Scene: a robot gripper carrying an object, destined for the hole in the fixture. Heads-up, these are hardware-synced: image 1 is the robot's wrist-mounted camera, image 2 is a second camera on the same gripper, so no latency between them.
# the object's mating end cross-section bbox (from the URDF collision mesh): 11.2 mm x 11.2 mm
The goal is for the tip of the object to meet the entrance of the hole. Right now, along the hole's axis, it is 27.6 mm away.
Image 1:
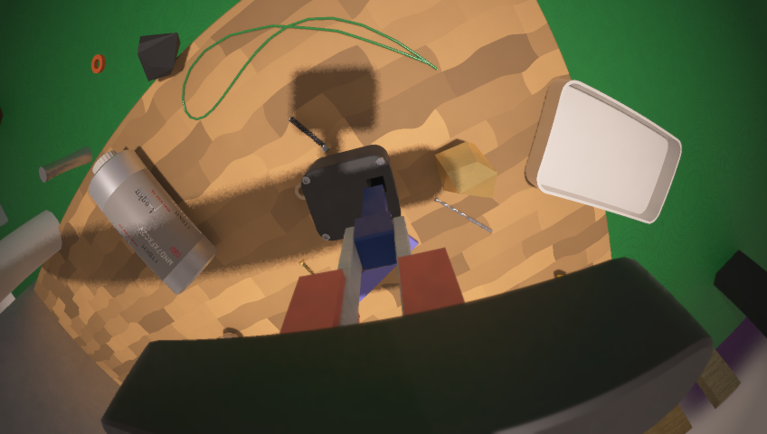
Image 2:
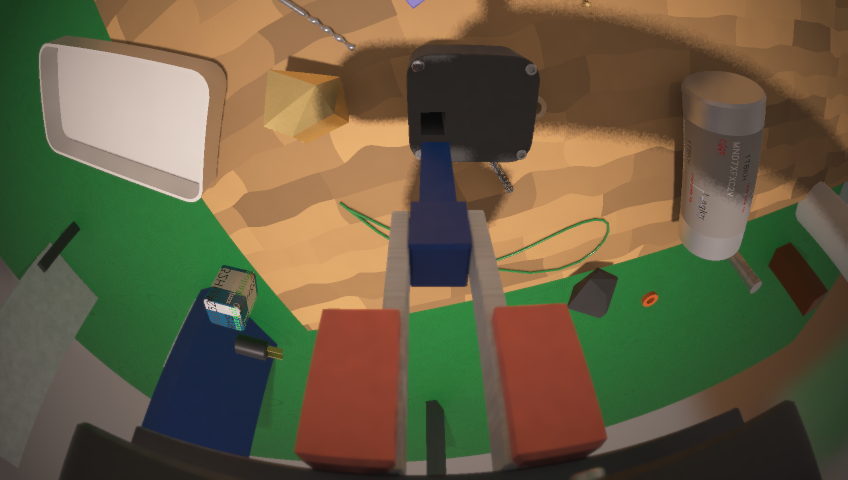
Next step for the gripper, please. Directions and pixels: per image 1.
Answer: Shift the object 0.7 mm right and 3.3 mm away from the camera. Then slide it straight in.
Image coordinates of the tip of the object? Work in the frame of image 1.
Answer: (375, 195)
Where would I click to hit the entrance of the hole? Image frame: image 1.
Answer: (376, 185)
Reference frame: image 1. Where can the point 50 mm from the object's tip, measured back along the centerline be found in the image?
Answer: (376, 234)
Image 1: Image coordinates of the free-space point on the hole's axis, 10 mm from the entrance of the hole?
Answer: (376, 190)
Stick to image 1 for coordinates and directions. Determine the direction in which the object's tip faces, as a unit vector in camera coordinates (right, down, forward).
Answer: [-0.02, -0.41, 0.91]
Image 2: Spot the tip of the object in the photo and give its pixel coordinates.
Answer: (435, 154)
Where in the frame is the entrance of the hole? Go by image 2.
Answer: (433, 123)
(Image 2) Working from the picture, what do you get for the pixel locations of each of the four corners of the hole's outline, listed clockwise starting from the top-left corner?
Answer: (420, 112), (445, 112), (445, 134), (420, 135)
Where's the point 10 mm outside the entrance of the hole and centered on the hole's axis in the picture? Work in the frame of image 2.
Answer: (433, 131)
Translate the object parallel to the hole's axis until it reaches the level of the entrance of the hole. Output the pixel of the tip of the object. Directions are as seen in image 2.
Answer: (432, 130)
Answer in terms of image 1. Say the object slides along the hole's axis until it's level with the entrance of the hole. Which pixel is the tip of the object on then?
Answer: (375, 180)
